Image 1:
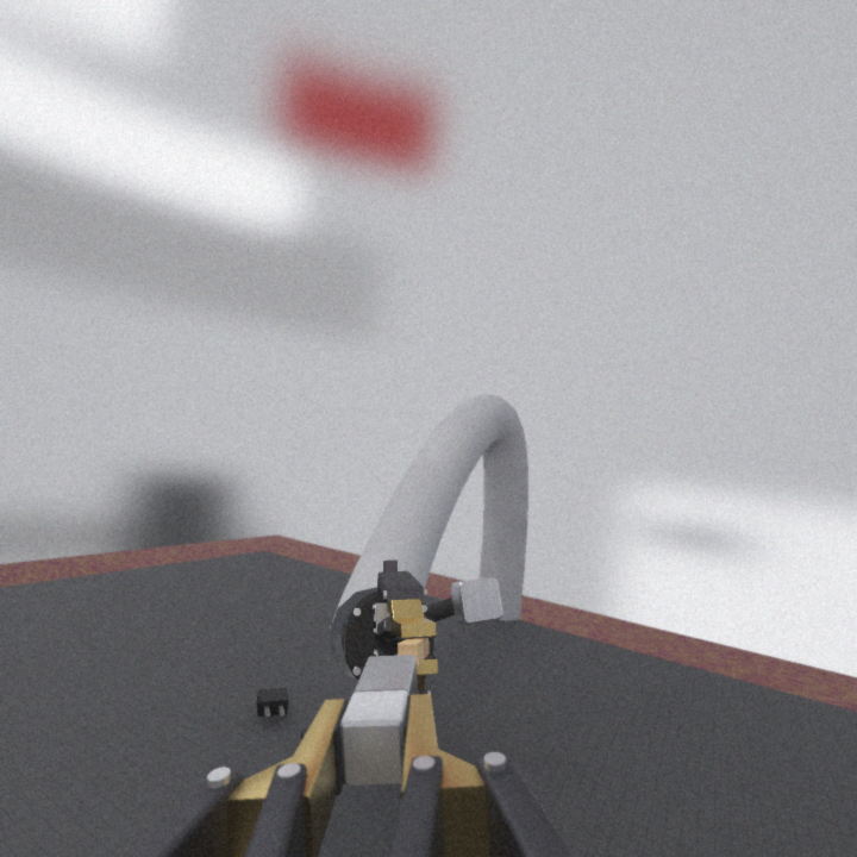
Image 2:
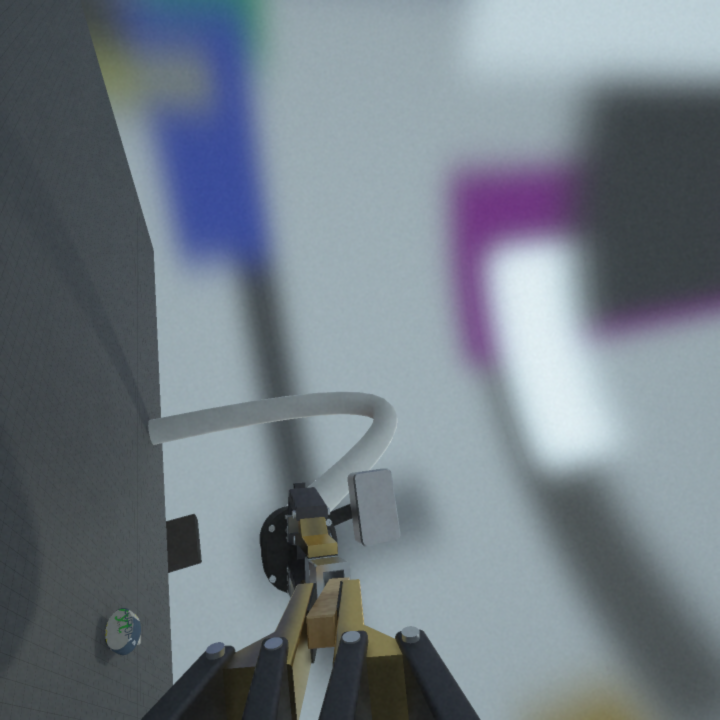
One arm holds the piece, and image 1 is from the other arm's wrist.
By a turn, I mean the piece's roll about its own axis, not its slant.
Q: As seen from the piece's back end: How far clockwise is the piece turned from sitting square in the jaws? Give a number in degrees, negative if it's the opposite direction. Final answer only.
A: 0.0
